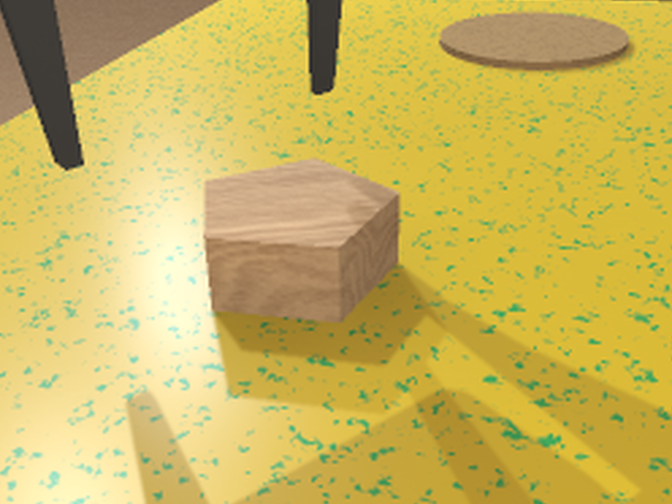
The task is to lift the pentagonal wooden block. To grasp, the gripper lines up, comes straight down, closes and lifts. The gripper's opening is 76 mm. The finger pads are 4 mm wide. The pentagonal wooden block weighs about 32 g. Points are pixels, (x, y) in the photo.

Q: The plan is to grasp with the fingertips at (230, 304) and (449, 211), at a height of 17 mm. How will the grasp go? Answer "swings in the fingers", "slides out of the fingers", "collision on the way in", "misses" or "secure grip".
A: slides out of the fingers
